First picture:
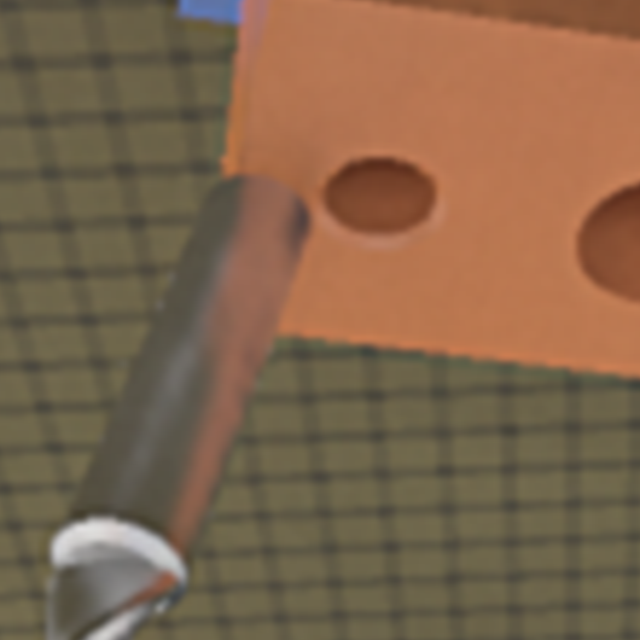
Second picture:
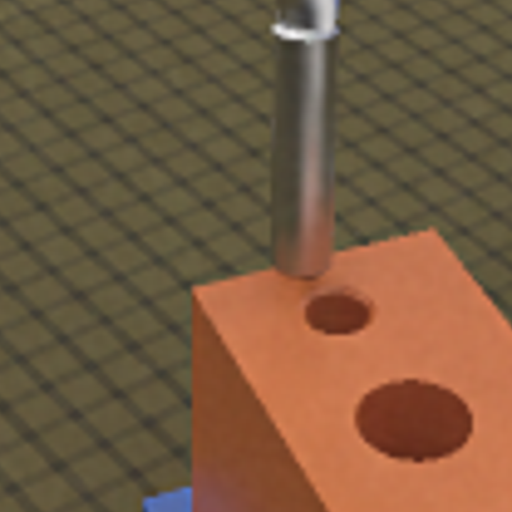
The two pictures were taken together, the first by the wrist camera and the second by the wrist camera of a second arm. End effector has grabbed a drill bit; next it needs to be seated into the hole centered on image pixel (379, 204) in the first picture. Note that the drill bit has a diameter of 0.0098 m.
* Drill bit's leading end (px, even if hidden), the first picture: [260, 210]
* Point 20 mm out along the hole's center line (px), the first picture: [376, 388]
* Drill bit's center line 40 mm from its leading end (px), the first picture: [115, 577]
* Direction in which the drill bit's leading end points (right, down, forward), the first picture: [0.16, -0.53, 0.83]
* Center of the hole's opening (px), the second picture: [337, 309]
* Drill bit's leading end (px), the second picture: [301, 267]
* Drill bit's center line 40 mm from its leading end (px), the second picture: [306, 24]
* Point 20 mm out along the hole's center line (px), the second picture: [343, 205]
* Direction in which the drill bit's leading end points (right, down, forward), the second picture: [-0.04, 0.88, 0.47]
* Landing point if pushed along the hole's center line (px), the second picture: [301, 272]
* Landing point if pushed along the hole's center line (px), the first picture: [261, 202]
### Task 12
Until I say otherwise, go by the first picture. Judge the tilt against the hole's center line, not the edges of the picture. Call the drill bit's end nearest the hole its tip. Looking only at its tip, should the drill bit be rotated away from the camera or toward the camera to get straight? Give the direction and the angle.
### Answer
Toward the camera, 6°
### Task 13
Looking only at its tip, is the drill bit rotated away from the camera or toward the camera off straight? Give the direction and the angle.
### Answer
Away from the camera, 6°
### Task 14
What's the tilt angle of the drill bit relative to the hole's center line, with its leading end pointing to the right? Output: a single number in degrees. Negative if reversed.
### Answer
11
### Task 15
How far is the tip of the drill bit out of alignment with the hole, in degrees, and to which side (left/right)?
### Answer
11 degrees, right
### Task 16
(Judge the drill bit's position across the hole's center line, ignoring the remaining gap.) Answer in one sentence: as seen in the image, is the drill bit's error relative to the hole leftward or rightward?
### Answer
Its error is leftward.
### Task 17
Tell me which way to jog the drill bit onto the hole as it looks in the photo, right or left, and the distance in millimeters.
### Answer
Right, 10.4 millimeters
